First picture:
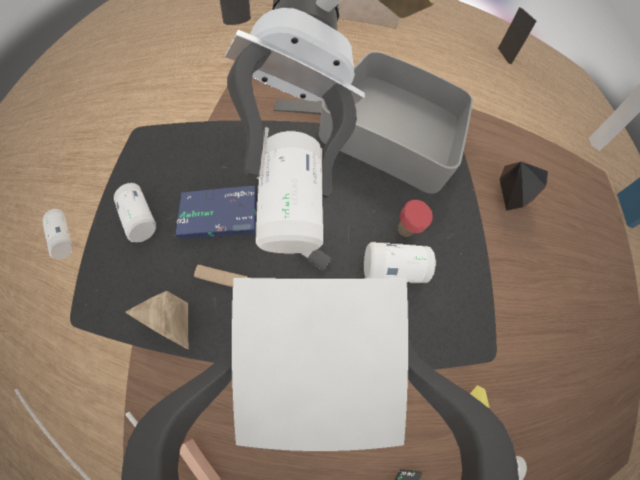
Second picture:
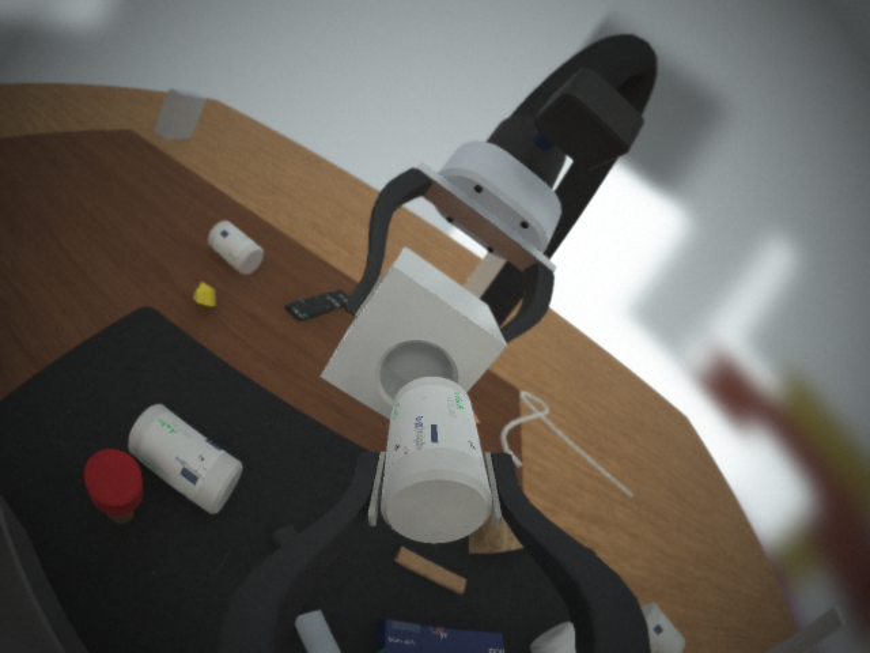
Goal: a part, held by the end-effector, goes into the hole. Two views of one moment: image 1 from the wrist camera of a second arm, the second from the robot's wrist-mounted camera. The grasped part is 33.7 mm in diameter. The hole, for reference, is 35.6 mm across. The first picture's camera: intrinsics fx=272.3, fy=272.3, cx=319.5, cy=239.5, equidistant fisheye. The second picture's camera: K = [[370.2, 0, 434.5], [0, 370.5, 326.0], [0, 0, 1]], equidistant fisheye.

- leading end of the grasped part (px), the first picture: (289, 247)
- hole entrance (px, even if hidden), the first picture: (305, 288)
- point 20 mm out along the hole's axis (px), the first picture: (305, 248)
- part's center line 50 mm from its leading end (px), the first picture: (290, 160)
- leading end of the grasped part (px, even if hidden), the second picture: (431, 409)
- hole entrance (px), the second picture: (416, 379)
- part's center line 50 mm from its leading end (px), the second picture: (435, 492)
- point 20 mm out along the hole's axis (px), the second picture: (414, 401)
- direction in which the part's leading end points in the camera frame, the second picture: [-0.04, -0.34, 0.94]
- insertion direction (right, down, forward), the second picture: [-0.01, -0.34, 0.94]
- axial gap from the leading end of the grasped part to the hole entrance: 20.1 mm
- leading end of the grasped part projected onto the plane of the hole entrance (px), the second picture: (431, 386)
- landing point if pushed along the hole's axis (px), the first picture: (288, 287)
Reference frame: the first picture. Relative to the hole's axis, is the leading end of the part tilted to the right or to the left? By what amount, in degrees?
right, 1°
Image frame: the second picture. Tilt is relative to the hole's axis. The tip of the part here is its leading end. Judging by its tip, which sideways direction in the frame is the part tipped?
Left
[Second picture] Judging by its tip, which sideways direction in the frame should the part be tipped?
Right
